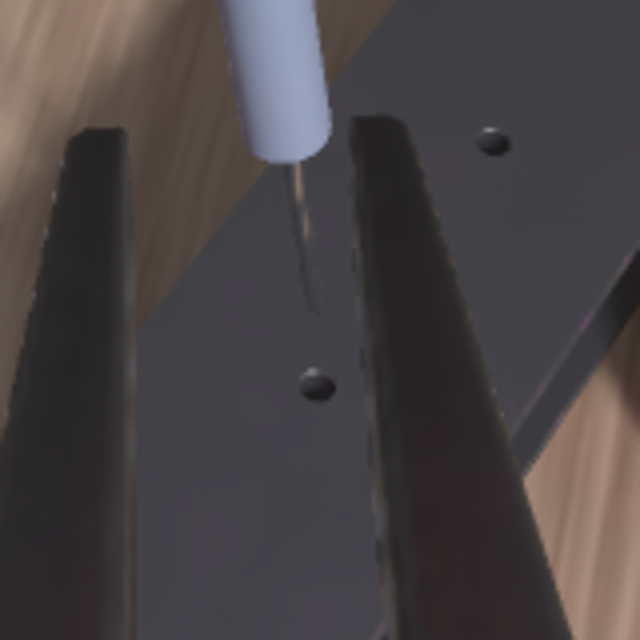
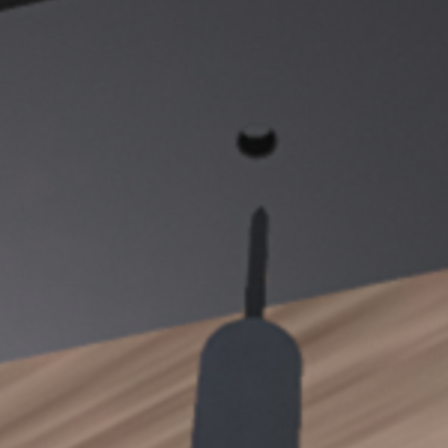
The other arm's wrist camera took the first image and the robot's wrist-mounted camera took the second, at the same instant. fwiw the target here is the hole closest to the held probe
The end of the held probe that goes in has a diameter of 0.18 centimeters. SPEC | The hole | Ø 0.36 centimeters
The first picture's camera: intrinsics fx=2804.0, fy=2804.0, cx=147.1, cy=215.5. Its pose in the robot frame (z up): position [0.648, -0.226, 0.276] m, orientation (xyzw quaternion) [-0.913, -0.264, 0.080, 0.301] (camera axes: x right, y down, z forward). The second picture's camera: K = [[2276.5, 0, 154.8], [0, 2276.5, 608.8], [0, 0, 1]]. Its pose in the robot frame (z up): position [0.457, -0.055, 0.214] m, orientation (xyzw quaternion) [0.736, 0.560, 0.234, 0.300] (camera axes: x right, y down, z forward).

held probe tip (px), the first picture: [317, 315]
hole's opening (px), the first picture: [317, 385]
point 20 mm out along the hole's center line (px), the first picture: [329, 278]
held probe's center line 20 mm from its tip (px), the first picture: [297, 192]
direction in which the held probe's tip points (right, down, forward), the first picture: [0.15, 0.63, 0.76]
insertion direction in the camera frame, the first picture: [-0.01, 0.59, 0.81]
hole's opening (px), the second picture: [257, 141]
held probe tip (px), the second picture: [261, 207]
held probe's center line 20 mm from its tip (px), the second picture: [254, 309]
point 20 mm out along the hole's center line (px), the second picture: [266, 262]
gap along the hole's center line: 12.5 mm
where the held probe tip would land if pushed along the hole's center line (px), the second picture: [256, 133]
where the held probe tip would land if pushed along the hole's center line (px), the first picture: [310, 381]

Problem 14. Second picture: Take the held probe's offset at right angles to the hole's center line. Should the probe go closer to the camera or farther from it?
Farther

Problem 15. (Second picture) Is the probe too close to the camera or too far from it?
Too close

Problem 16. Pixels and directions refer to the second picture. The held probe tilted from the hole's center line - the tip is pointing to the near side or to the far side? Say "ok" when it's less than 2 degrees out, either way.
far side

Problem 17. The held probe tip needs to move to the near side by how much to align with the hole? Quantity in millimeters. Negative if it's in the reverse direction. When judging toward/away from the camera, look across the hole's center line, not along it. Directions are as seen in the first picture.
0.5
